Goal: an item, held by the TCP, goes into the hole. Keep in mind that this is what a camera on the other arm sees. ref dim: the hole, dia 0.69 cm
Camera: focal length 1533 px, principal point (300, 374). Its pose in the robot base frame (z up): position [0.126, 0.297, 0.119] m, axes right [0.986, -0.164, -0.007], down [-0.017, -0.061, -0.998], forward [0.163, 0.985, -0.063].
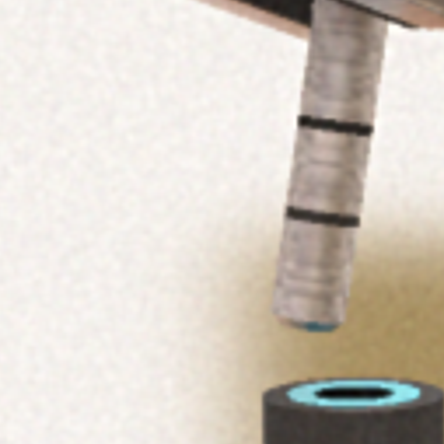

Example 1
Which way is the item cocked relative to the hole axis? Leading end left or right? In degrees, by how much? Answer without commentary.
left, 9°
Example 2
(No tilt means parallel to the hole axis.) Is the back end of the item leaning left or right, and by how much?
Right, 9°
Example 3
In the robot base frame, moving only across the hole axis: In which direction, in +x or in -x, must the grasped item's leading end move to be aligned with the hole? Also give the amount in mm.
+x, 3.6 mm
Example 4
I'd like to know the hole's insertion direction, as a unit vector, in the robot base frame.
[0.03, 0.11, -0.99]
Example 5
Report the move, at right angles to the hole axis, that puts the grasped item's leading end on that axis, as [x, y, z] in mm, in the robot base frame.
[3.6, -2.0, -0.1]
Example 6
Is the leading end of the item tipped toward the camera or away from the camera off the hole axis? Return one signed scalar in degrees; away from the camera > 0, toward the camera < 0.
-1
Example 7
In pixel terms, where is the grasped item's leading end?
(306, 327)
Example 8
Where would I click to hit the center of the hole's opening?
(353, 393)
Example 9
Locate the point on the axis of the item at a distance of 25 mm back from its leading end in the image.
(349, 28)
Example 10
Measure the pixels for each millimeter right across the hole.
11.9
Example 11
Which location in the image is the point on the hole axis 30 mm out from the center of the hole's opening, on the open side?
(348, 29)
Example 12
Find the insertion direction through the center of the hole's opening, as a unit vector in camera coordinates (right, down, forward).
[0.02, 0.98, 0.18]
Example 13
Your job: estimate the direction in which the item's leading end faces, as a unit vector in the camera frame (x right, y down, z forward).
[-0.14, 0.98, 0.16]
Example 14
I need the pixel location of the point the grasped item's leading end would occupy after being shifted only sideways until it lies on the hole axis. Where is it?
(352, 329)
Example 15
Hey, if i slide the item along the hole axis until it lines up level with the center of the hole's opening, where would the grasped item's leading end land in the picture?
(307, 391)
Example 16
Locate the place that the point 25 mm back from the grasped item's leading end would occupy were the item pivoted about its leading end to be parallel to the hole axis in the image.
(300, 25)
